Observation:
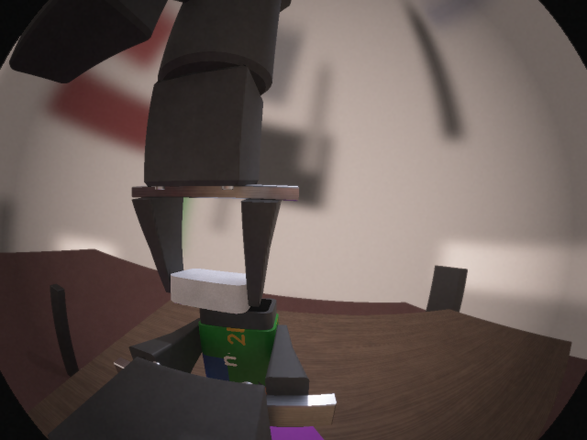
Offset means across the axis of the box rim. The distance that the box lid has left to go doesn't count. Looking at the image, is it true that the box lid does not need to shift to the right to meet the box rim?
No

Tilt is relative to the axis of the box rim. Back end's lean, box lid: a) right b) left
a

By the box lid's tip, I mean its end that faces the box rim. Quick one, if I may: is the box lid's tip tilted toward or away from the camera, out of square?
Away
